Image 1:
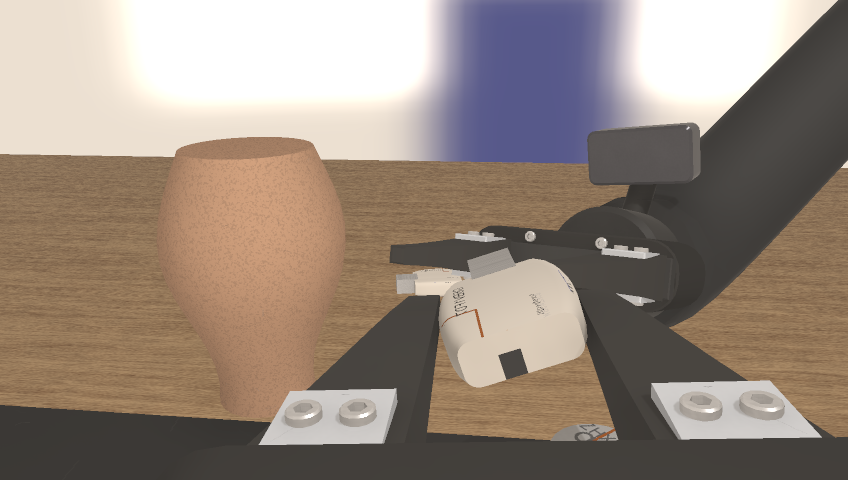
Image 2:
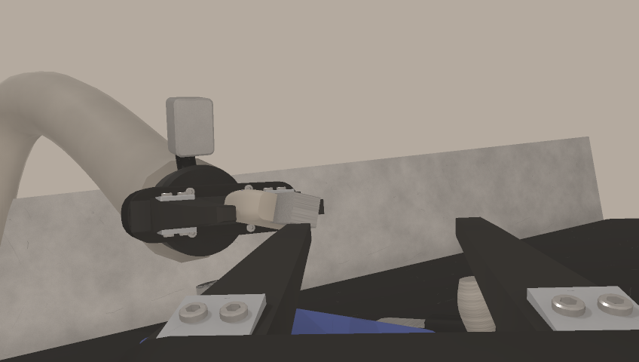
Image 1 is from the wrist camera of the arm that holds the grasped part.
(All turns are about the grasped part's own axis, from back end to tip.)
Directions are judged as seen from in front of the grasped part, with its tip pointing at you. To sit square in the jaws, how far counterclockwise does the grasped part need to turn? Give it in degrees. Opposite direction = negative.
+14
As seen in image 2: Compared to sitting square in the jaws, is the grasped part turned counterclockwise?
No
